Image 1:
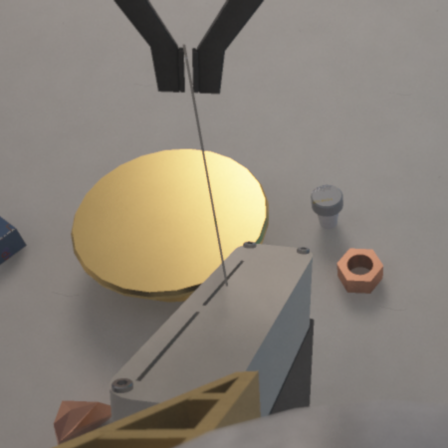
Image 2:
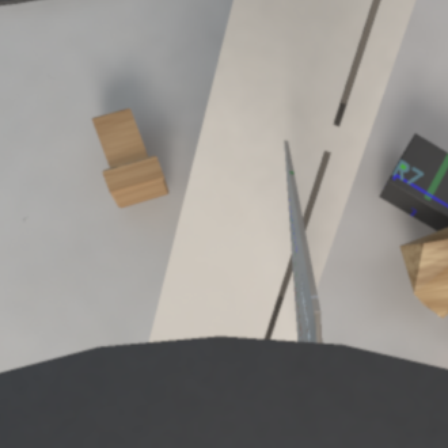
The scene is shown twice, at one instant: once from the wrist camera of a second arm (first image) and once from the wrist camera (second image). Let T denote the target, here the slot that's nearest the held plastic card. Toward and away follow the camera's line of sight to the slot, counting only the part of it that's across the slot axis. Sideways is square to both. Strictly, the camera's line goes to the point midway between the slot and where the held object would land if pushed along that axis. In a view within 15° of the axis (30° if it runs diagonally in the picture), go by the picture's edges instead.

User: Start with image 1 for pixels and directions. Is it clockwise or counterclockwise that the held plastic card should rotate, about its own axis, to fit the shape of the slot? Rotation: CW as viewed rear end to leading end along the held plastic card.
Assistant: clockwise

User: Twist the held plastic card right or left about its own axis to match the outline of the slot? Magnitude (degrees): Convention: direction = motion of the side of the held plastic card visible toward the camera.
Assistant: 20 degrees left

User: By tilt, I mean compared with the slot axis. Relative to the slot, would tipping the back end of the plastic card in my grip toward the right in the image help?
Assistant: Yes

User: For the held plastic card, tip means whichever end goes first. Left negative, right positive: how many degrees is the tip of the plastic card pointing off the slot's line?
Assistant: 9°

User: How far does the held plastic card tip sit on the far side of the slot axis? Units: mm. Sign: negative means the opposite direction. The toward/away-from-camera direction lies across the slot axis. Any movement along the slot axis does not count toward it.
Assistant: -3.3

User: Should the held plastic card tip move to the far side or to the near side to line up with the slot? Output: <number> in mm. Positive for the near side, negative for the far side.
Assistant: -3.3

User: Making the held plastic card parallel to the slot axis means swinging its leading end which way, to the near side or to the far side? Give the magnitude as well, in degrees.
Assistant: 3 degrees to the far side

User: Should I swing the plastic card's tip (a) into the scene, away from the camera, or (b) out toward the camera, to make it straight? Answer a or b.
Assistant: a
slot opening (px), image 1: [225, 281]
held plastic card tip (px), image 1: [223, 265]
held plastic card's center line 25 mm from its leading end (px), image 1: [213, 206]
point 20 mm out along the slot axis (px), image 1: [224, 235]
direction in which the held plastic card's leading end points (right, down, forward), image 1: [0.09, 0.93, 0.36]
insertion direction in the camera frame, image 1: [-0.08, 0.92, 0.37]
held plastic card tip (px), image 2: [293, 252]
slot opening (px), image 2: [294, 254]
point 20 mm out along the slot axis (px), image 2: [285, 283]
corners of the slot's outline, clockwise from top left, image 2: [323, 153], [330, 155], [268, 344], [263, 342]
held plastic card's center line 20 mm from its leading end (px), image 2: [298, 287]
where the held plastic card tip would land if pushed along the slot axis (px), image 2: [296, 242]
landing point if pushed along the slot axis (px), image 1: [223, 283]

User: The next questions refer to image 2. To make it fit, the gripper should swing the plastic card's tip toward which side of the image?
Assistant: Right

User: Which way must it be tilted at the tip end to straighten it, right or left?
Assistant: right
